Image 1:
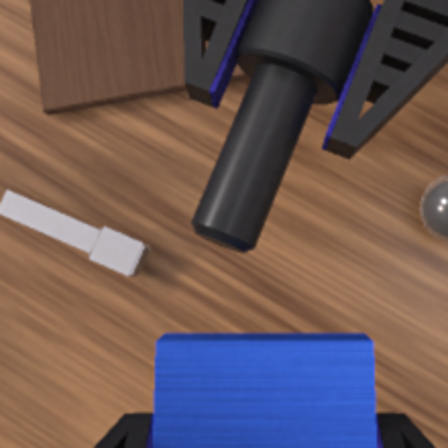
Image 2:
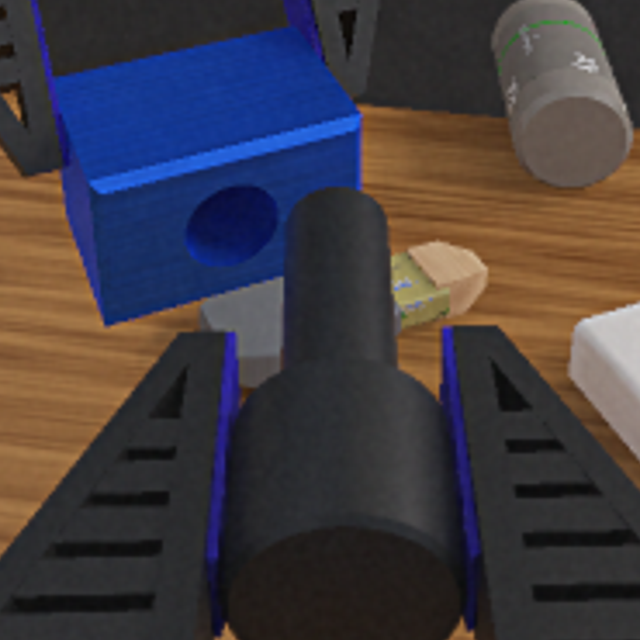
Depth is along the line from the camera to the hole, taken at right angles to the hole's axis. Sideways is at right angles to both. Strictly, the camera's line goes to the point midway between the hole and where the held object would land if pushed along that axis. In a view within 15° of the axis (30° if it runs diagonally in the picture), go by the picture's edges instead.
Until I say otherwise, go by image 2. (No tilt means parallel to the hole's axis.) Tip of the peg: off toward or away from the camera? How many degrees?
Away, 9.0°

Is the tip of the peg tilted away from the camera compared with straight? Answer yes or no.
yes

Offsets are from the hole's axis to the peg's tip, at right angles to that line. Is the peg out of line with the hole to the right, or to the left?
right

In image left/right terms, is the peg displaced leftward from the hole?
No

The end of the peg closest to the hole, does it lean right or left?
It leans right.

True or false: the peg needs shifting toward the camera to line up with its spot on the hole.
False
